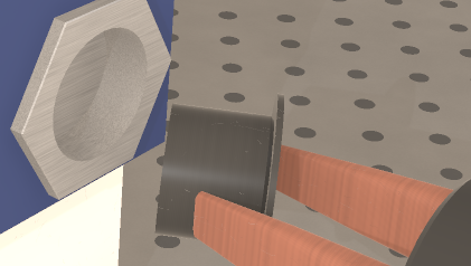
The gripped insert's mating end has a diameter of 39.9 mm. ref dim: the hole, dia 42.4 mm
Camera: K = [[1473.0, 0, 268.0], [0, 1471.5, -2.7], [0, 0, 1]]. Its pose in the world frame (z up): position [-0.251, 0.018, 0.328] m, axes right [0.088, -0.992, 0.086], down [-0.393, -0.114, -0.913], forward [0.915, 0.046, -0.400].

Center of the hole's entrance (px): x=101, y=94
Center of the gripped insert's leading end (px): x=164, y=168
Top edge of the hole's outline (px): x=131, y=30
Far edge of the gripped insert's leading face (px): x=164, y=178
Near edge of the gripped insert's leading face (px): x=163, y=157
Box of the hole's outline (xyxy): [53, 27, 146, 161]
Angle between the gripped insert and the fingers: 34.1°
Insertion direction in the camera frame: [-0.81, -0.30, 0.50]
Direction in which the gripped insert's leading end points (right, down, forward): [-0.99, -0.13, -0.03]
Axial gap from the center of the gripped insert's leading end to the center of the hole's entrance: 19.5 mm

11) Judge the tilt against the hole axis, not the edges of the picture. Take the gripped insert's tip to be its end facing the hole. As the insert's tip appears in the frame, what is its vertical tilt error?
Tip tilted down

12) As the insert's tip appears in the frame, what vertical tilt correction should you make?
Tip tilted up

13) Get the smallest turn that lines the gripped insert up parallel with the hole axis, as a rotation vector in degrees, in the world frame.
[-2, 1, -34]

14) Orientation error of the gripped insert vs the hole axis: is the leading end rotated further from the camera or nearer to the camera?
Nearer

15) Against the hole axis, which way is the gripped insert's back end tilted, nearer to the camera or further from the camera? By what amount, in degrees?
Further, 30.1°

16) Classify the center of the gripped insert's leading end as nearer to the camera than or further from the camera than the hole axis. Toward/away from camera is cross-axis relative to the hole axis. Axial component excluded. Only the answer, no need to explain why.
Further

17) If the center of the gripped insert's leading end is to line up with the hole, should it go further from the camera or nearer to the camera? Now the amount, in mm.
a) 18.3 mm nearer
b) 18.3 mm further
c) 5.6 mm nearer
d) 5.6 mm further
a

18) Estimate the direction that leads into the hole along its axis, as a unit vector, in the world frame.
[0.50, 0.86, 0.00]

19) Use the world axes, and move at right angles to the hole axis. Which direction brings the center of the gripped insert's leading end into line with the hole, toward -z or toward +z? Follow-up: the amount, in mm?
+z, 20.8 mm
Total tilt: 34.1°
